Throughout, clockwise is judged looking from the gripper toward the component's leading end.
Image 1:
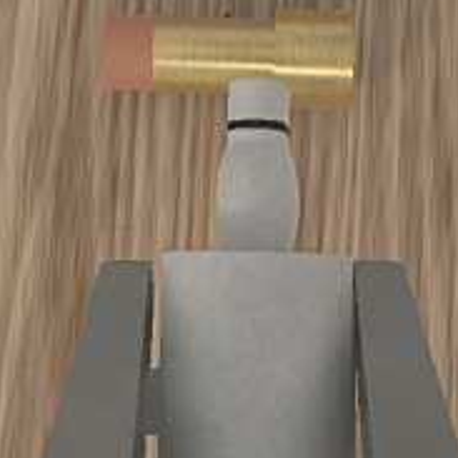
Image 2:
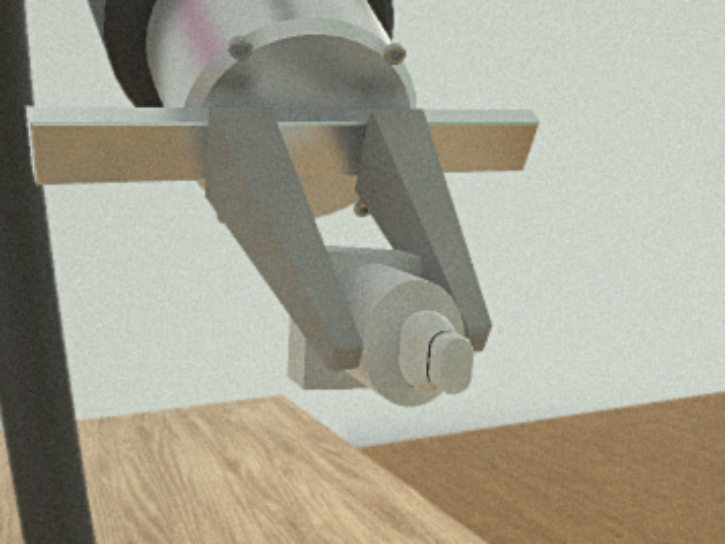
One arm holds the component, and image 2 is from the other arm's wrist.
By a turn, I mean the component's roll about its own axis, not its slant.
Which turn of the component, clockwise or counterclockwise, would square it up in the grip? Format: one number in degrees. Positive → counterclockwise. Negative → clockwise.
-7
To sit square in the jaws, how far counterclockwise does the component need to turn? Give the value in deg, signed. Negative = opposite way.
-7
